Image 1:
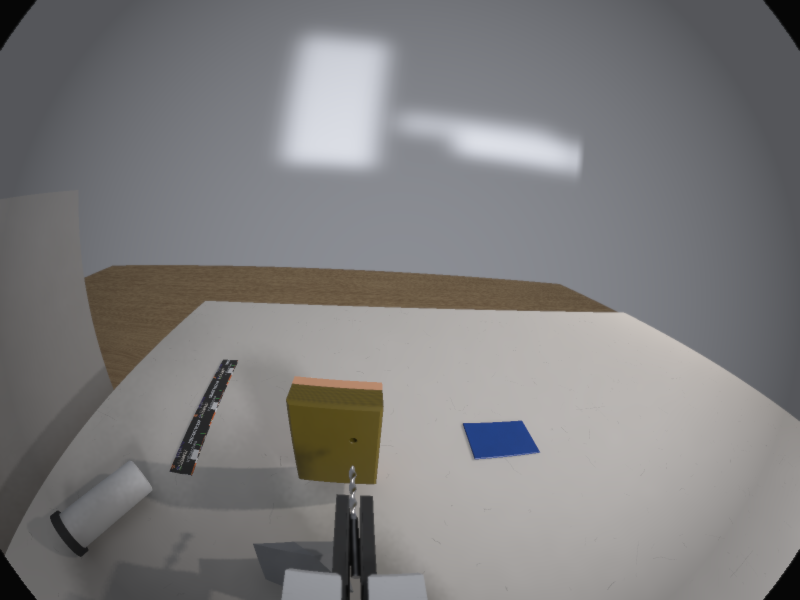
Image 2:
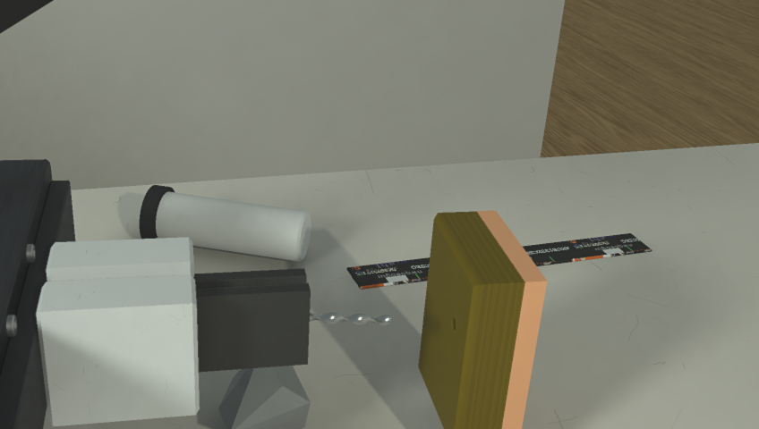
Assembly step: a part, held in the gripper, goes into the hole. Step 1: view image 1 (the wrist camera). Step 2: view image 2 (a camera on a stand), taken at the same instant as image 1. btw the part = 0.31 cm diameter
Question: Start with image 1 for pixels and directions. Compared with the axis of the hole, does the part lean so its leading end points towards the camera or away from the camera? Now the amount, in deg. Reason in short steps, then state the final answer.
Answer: Leading end at (352, 468)
50 mm back along its center line: (356, 577)
If it were straight, that would be at (350, 584)
The difference has a component of 5.8 px towards the camera
At about 0.84 px/mm, that's 5.8 / 0.84 = 6.9 mm
Its tail end leans asin(6.9 / 50) = 8° that way, so its leading end points away from the camera
=> 8° away
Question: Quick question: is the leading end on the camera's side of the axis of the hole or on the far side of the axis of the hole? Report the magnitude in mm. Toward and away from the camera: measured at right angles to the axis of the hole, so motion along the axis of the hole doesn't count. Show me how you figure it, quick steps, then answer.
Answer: Image 1: leading end at (352, 468), hole at (353, 440)
Image 2: leading end at (389, 320), hole at (453, 324)
Let g be the gap along the axis, d the offset away from image 1's camera, and s the offset to the right in image 1
s ≈ 0.2 mm
In image 1 it looks 11.7 mm out along the axis: 0.72 g + 0.69 d = 11.7
In image 2 it looks -2.0 mm across the axis (down is positive): 0.82 d + 0.58 s = -2.0
Solving: g = 18.7 mm, d = -2.6 mm
=> 2.6 mm to the camera's side
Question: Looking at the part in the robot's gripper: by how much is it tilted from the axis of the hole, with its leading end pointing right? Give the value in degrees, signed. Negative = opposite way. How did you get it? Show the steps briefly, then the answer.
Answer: Leading end at (352, 468)
50 mm back along its center line: (356, 577)
If it were straight, that would be at (350, 584)
The difference has a component of 5.2 px right
At about 3.48 px/mm, that's 5.2 / 3.48 = 1.5 mm
Its tail end leans asin(1.5 / 50) = 2° that way, so its leading end points left
=> -2
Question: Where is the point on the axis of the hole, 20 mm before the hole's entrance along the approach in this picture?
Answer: (351, 474)
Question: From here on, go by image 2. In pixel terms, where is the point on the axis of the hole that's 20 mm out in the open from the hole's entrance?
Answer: (384, 328)
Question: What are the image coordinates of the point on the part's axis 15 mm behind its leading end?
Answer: (337, 318)
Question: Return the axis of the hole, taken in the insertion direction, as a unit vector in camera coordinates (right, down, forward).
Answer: [0.98, -0.03, 0.21]
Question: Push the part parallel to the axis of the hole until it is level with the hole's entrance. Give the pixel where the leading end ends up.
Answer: (454, 316)
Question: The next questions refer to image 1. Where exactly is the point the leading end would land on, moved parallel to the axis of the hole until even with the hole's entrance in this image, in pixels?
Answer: (353, 436)
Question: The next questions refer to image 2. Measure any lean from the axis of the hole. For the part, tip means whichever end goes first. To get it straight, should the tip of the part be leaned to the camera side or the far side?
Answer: Lean it 6° to the camera side.
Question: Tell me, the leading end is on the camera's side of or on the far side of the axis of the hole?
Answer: Camera's side
